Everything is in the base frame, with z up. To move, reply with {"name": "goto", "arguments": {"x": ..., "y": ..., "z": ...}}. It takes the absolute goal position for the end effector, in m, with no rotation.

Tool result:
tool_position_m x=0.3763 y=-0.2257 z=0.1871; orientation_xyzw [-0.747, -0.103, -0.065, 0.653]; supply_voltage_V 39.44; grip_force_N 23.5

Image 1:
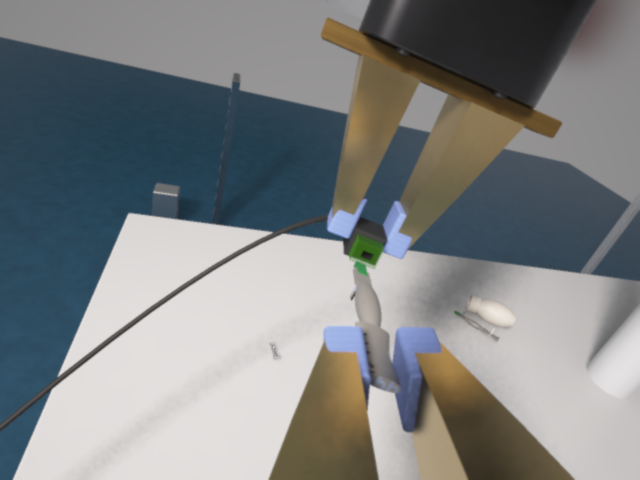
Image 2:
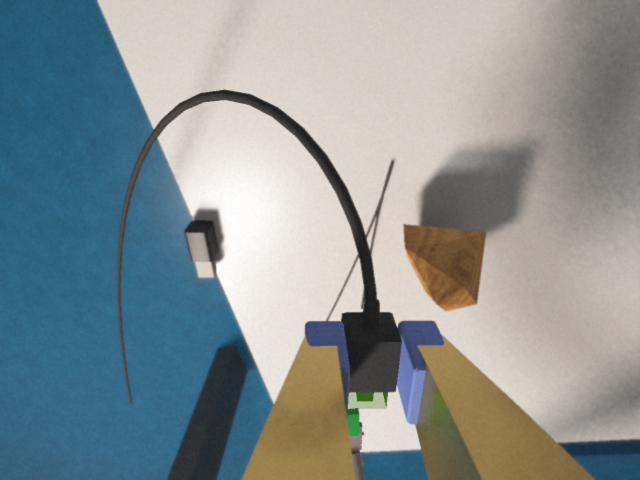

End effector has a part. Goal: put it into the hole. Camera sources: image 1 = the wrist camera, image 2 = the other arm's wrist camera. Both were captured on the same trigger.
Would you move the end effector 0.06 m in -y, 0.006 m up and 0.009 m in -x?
{"name": "goto", "arguments": {"x": 0.3673, "y": -0.2857, "z": 0.1931}}
